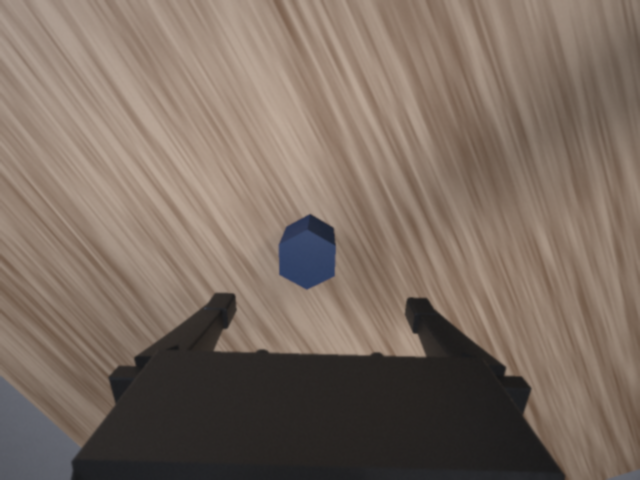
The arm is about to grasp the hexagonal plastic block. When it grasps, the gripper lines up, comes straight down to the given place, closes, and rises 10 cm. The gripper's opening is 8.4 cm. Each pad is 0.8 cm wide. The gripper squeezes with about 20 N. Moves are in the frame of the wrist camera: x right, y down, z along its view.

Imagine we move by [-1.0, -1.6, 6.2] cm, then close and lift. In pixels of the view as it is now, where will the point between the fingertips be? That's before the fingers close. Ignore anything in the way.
[306, 263]

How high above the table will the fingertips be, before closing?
2.5 cm

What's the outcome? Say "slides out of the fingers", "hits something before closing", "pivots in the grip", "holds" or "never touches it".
holds

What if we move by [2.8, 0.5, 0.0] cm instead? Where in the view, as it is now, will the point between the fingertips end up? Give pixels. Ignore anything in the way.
[377, 313]

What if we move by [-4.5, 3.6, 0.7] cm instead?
[233, 371]
